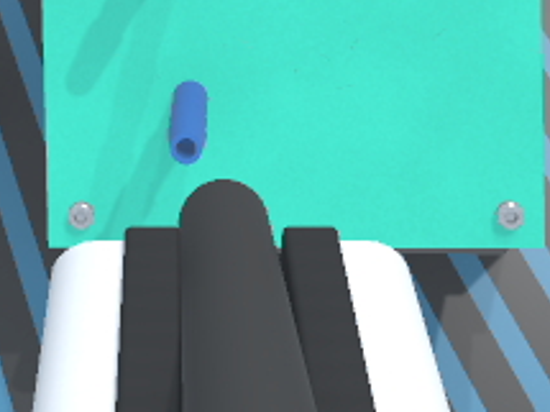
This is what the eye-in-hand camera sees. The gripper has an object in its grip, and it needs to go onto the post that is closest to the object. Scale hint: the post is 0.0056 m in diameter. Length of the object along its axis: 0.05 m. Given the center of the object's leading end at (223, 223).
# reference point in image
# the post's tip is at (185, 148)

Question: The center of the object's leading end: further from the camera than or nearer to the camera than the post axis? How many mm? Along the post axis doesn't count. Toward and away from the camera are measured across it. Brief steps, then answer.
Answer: Leading end at (223, 223), post at (185, 148)
Gap along the axis ≈ 20.3 mm
Pushed straight on, it lands at (222, 155)
Its miss has a component of 5.3 px further from the camera
Scale that way ≈ 7.33 px/mm
Offset = 5.3 / 7.33 = 0.7 mm
=> further, 0.7 mm
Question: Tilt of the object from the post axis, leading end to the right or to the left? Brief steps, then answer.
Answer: Leading end at (223, 223)
30 mm back along its center line: (244, 376)
If it were straight, that would be at (225, 384)
The difference has a component of 18.2 px to the right
At about 11.95 px/mm, that's 18.2 / 11.95 = 1.5 mm
Its rear end leans asin(1.5 / 30) = 3° that way, so its leading end points to the left
=> left
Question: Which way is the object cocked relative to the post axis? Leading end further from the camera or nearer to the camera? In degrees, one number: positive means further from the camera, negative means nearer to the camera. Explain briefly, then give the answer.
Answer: If it were straight, the object would be seen about 24° from end-on
It's seen about 23° from end-on
Its rear end leans 24 - 23 = 1° nearer to the camera, so its leading end points further from the camera
=> 1
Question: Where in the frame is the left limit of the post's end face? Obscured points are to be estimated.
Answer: (169, 147)
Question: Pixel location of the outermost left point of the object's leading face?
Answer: (178, 222)
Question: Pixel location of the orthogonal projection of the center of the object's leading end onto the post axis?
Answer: (180, 214)
